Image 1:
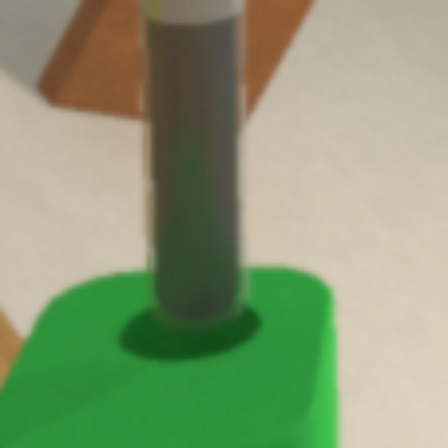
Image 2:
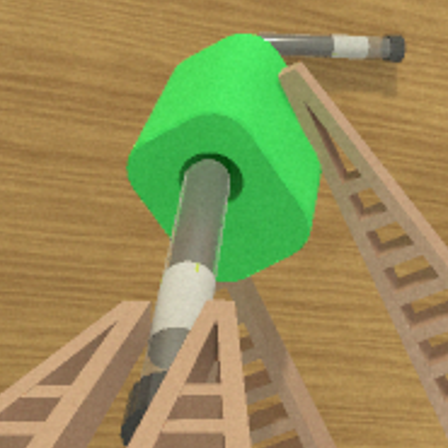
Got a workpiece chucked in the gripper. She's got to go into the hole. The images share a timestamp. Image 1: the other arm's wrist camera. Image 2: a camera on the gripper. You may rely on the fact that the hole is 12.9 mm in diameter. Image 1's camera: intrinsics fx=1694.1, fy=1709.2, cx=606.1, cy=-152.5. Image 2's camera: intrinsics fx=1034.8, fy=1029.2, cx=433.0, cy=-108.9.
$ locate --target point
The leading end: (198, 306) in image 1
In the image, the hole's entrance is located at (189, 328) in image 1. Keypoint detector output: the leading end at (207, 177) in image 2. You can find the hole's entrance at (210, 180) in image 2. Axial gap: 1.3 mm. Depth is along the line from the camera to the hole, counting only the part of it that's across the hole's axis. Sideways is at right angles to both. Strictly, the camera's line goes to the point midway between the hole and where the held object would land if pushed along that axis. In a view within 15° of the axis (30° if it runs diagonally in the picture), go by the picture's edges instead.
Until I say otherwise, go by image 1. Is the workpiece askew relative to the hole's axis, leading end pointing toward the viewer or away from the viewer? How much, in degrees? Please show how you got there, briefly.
If it were straight, the workpiece would be seen about 66° from end-on
It's seen about 59° from end-on
Its back end leans 66 - 59 = 7° toward the viewer, so its leading end points away from the viewer
So: 7 deg away

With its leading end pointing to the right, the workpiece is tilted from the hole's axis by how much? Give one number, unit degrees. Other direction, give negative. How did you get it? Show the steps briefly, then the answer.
Leading end at (198, 306)
20 mm back along its center line: (193, 106)
If it were straight, that would be at (188, 98)
The difference has a component of 4.8 px to the right
At about 11.45 px/mm, that's 4.8 / 11.45 = 0.4 mm
Its back end leans asin(0.4 / 20) = 1° that way, so its leading end points to the left
So: -1

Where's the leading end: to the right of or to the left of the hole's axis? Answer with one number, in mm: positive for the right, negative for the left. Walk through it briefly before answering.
Leading end at (198, 306), hole at (189, 328)
Gap along the axis ≈ 1.3 mm
Pushed straight in, it lands at (198, 320)
Its miss has a component of 9.7 px to the right
Scale that way ≈ 11.19 px/mm
Offset = 9.7 / 11.19 = 0.9 mm
So: 0.9
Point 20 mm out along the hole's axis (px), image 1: (179, 118)
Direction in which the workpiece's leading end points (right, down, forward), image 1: [-0.05, 0.96, 0.27]
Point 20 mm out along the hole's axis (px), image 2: (188, 242)
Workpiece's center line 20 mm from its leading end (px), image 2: (195, 245)
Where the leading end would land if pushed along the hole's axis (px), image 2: (209, 173)

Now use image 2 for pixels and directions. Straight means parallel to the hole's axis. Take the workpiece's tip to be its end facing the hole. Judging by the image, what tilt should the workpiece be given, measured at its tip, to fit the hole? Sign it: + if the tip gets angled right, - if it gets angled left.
6°

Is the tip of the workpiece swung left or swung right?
It's swung left.
